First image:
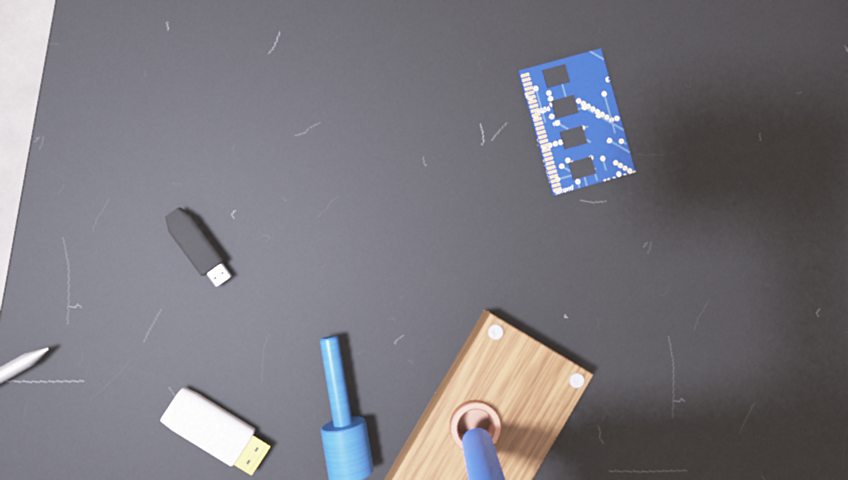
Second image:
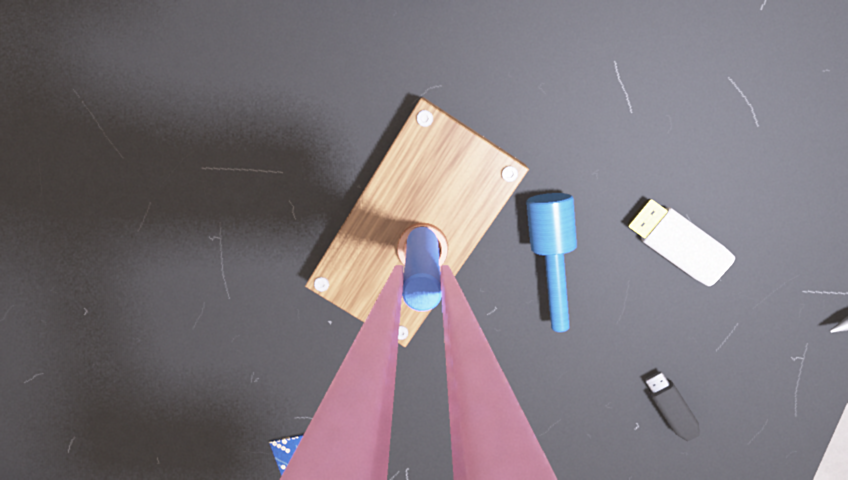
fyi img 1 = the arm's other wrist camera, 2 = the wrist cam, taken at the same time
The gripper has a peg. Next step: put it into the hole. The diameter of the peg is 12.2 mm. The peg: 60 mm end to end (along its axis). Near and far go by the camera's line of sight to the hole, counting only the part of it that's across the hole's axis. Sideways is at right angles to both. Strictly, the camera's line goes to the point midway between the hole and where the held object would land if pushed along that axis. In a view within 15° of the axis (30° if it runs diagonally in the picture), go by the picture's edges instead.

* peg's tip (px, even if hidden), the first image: (477, 442)
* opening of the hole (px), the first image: (476, 428)
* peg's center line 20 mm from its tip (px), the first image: (482, 461)
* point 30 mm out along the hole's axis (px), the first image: (488, 454)
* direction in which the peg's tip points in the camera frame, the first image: [0.00, -0.01, 1.00]
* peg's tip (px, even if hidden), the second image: (422, 241)
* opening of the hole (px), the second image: (422, 249)
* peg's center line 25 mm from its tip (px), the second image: (422, 259)
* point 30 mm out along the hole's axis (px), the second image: (416, 273)
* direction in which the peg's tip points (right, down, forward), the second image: [0.00, -0.26, 0.97]
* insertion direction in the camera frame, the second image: [0.07, -0.27, 0.96]
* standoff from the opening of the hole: 3 mm
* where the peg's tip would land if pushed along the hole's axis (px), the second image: (422, 239)
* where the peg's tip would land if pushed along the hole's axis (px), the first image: (475, 439)

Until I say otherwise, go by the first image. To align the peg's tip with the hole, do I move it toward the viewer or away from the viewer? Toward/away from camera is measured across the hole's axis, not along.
toward

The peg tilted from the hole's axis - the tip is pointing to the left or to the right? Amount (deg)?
4° right

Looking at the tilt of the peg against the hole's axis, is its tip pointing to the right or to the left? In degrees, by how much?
4° right
